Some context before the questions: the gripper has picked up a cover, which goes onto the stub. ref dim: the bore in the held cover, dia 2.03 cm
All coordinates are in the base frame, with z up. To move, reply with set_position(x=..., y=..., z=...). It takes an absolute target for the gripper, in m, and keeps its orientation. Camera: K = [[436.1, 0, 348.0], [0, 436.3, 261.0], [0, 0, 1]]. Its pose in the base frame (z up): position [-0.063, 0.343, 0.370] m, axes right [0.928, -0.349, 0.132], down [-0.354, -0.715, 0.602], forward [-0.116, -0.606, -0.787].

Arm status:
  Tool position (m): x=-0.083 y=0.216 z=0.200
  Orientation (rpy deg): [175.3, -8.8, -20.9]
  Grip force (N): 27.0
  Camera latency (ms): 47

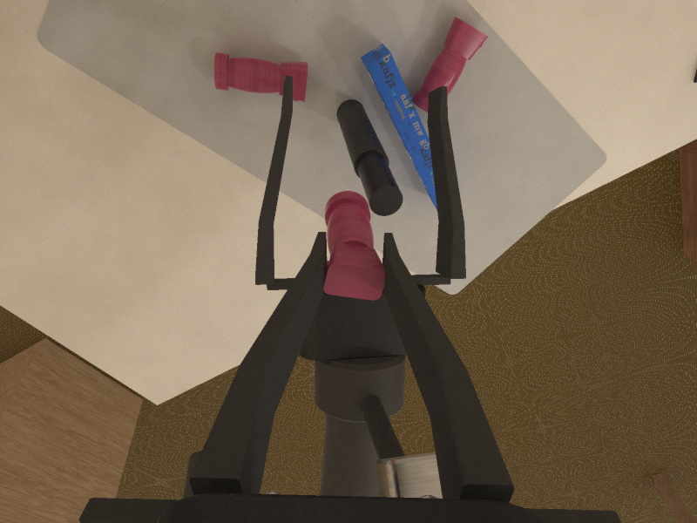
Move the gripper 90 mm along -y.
set_position(x=-0.083, y=0.126, z=0.200)

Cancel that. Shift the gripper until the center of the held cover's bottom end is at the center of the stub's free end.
set_position(x=-0.060, y=0.211, z=0.199)

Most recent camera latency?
47 ms
